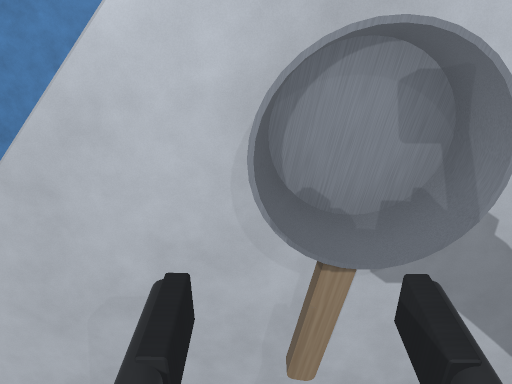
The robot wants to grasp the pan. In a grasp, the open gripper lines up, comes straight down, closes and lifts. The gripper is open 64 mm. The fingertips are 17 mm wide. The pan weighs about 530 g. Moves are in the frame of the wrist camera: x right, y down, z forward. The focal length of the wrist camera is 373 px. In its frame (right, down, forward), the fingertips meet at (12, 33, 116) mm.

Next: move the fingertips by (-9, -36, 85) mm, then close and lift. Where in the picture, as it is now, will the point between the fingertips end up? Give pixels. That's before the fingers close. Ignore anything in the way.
(262, 185)

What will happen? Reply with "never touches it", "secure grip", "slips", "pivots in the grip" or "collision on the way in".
never touches it

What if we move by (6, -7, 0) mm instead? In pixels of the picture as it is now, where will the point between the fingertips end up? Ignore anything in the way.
(315, 276)

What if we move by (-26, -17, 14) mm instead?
(217, 238)

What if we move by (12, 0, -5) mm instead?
(338, 302)
